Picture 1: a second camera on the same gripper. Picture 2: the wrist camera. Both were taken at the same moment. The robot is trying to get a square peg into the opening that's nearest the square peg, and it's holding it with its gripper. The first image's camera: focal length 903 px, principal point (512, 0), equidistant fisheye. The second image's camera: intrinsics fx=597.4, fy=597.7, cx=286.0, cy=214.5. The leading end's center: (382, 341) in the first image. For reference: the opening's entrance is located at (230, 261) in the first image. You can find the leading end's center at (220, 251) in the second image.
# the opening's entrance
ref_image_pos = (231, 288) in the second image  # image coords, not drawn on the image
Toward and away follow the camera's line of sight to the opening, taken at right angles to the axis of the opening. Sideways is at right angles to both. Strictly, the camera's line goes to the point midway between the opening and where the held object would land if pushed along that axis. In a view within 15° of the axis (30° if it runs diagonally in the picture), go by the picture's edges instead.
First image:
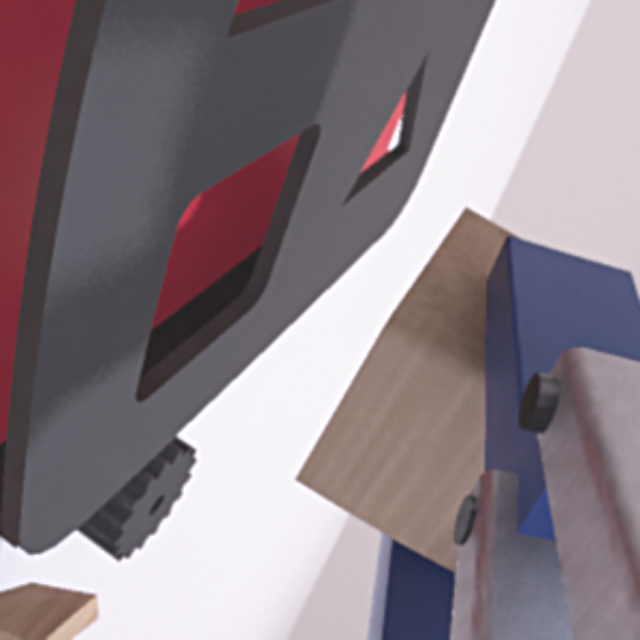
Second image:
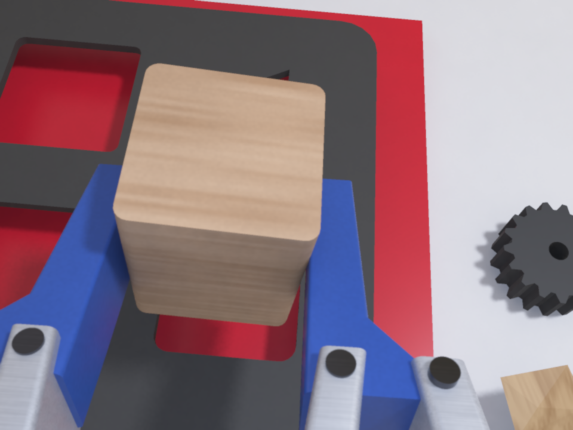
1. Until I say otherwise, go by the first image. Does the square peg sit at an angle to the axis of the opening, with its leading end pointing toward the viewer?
Yes

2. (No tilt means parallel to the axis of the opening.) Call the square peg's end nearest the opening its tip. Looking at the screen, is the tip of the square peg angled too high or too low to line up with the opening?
Too high

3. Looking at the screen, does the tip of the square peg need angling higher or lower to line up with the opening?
Lower

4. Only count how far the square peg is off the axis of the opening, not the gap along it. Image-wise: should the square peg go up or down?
Down

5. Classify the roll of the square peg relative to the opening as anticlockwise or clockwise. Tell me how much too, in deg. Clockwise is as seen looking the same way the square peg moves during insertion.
Anticlockwise, 1°

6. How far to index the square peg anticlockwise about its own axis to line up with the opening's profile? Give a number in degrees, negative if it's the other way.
-1

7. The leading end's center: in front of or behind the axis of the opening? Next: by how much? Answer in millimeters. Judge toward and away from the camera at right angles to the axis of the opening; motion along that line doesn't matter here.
In front, 1.0 mm

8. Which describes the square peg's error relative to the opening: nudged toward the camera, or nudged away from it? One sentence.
It's nudged toward the camera.
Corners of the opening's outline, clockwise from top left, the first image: (183, 203), (327, 116), (262, 299), (131, 412)
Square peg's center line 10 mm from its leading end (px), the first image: (445, 379)
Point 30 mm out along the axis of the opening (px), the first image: (413, 369)
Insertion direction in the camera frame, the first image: [-0.88, -0.43, 0.18]
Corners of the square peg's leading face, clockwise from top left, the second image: (159, 182), (294, 198), (286, 327), (134, 311)
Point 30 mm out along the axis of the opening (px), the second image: (226, 242)
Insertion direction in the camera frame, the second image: [-0.04, 0.45, 0.89]
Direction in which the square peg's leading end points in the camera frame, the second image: [-0.13, 0.49, 0.86]
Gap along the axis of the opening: 24.5 mm
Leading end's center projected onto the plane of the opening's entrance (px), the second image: (225, 287)
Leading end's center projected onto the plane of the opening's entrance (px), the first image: (233, 251)
